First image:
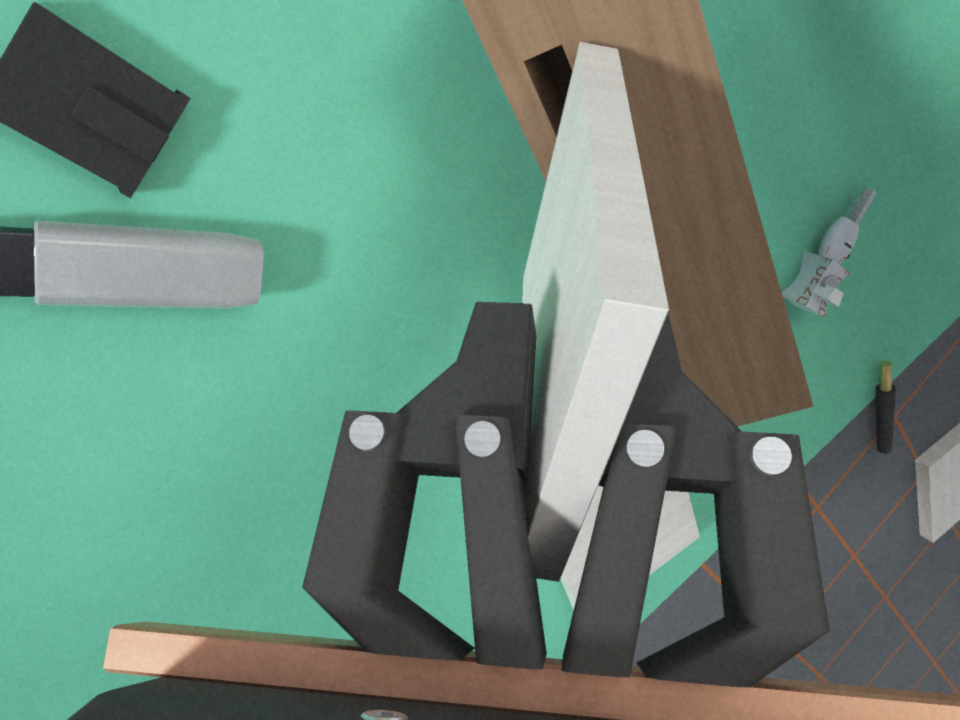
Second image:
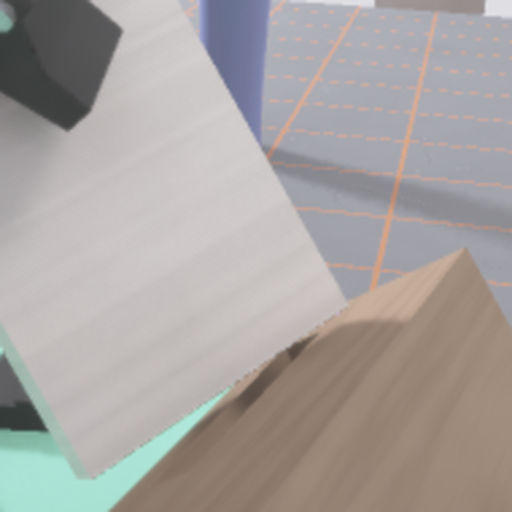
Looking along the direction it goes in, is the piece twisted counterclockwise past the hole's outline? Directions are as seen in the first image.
No.

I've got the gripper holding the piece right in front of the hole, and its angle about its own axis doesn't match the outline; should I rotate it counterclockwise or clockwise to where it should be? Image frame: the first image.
Rotate it 34.6° counterclockwise.

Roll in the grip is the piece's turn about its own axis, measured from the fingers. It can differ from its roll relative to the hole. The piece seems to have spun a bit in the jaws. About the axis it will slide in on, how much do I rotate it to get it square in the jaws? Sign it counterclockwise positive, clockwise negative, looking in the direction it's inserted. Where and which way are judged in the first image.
11.8°

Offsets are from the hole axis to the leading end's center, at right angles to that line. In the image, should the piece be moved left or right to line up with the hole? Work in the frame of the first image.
Right

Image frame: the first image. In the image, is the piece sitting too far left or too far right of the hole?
Left

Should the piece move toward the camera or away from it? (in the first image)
away

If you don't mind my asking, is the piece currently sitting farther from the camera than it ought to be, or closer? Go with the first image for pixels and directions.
closer

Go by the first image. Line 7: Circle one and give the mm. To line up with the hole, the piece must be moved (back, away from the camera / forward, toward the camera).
Back, away from the camera, 1 mm
